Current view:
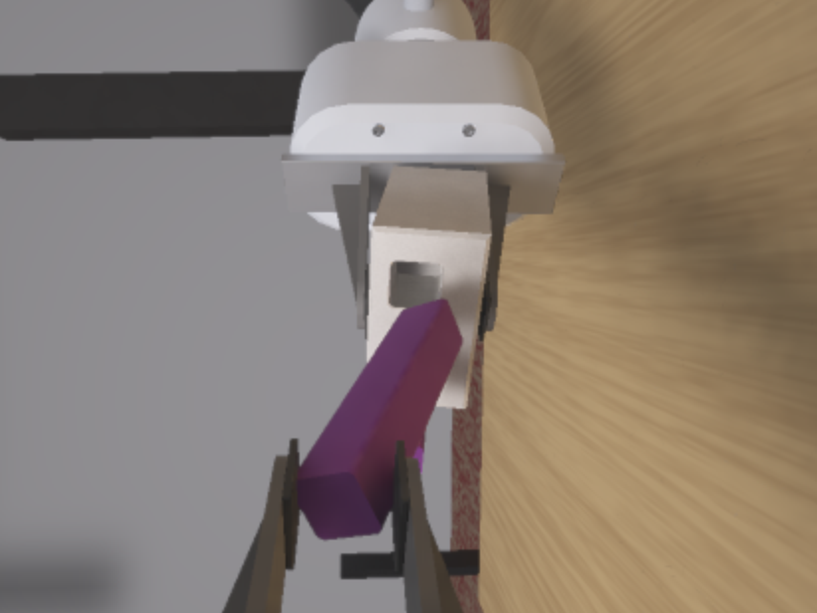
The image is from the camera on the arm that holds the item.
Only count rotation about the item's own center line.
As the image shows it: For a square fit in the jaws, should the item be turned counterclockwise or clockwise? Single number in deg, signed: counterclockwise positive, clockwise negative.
-27

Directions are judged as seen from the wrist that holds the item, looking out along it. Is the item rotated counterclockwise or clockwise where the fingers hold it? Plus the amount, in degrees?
27° counterclockwise
